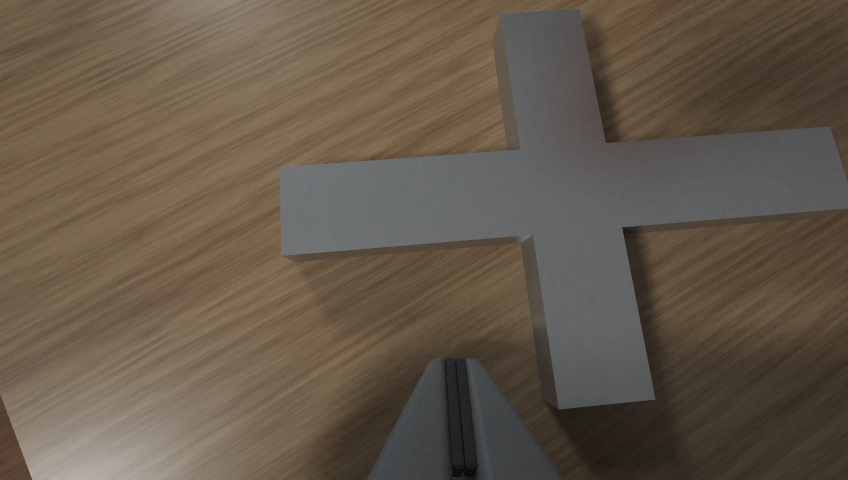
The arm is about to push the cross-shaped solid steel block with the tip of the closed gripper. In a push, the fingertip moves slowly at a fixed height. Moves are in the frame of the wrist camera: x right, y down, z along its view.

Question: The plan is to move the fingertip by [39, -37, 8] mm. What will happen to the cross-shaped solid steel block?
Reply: It slides, and turns counterclockwise by about 25° (seen from above).

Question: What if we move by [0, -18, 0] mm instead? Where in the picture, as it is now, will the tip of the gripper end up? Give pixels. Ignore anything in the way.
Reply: [454, 290]

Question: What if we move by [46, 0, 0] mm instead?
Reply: [643, 362]
